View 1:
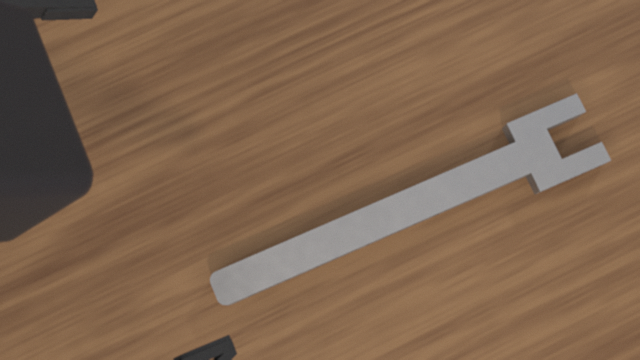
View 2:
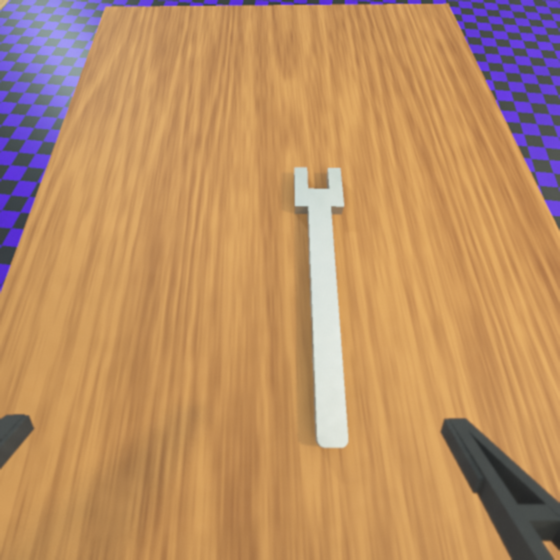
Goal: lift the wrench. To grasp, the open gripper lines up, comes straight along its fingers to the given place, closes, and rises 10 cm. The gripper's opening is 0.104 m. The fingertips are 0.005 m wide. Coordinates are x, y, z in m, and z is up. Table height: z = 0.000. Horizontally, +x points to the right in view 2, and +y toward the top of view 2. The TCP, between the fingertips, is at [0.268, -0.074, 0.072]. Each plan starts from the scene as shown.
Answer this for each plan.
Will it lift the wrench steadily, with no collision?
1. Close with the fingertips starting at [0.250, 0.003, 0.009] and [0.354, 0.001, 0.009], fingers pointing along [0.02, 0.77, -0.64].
No.
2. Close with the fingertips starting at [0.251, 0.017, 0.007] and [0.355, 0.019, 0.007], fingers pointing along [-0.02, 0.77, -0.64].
Yes.
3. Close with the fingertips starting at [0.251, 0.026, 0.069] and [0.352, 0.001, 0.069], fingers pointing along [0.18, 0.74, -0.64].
No.
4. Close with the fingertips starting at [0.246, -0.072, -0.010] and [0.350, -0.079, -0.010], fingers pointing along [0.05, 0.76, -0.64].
No.
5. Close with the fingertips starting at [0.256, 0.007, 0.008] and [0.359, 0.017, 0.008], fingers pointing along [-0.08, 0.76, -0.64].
Yes.
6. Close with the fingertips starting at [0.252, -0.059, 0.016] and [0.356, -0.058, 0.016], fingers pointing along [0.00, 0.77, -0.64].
No.
